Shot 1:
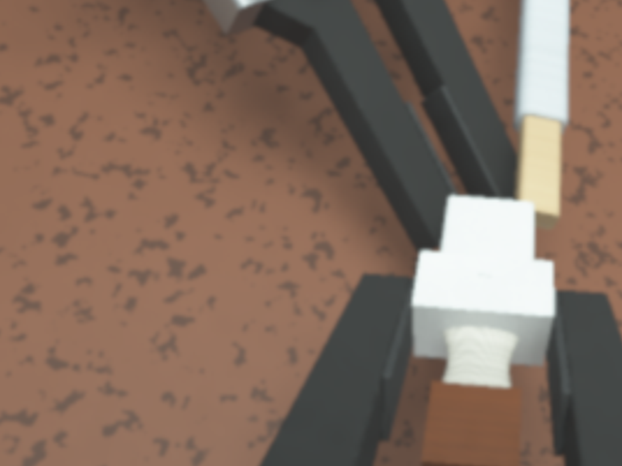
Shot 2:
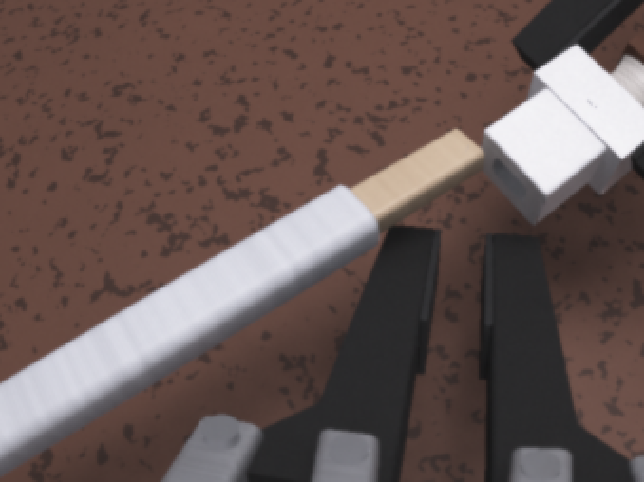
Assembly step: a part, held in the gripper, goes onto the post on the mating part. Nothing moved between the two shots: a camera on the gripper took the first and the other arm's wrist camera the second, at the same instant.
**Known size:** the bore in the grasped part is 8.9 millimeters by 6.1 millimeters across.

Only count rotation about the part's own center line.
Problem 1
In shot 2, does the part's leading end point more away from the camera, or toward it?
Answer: Toward
